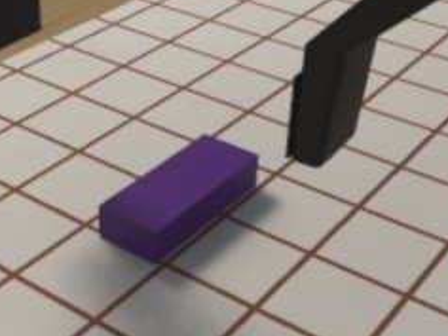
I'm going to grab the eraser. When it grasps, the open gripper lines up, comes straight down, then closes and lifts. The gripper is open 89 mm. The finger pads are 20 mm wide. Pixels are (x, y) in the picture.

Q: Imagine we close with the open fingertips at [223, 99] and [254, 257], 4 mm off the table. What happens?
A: It slips out as the fingers close.
